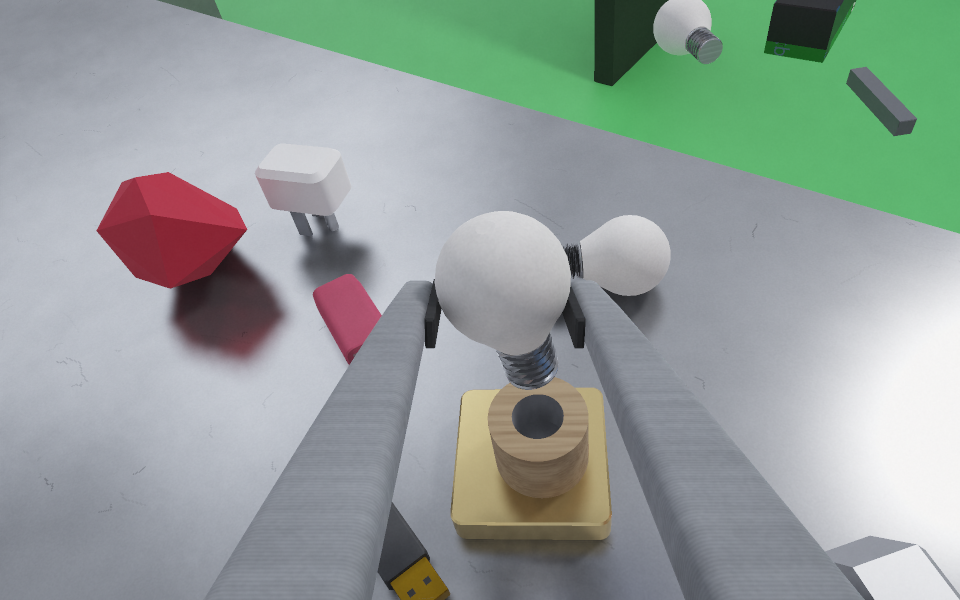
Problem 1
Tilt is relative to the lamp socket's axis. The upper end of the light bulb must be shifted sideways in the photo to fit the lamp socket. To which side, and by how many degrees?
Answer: Right, 8°
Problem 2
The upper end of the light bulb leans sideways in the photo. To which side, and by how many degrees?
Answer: Left, 8°
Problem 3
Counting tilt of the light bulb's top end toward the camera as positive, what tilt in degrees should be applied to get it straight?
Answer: 4°
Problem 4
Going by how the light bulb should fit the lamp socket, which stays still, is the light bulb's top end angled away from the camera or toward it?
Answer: The top end is angled 4 degrees away from the camera.
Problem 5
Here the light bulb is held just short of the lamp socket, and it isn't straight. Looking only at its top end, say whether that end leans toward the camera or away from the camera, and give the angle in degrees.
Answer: Away from the camera, 4°
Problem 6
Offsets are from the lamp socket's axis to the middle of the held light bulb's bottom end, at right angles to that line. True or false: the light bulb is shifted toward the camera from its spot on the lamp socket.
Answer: True
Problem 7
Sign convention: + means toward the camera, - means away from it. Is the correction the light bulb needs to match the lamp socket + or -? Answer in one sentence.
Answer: The correction is -.
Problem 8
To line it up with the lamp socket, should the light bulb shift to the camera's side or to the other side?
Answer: the other side
